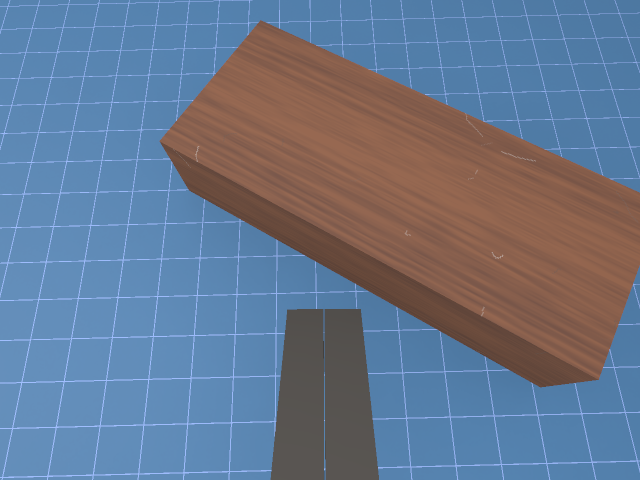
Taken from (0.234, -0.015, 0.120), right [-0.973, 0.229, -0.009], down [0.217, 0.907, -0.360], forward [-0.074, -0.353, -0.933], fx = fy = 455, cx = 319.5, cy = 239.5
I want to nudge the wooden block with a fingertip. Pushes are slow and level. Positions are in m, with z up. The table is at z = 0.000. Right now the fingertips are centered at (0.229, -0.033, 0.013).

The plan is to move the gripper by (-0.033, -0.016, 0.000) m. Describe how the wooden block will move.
It slides, and turns counterclockwise by about 25° (seen from above).
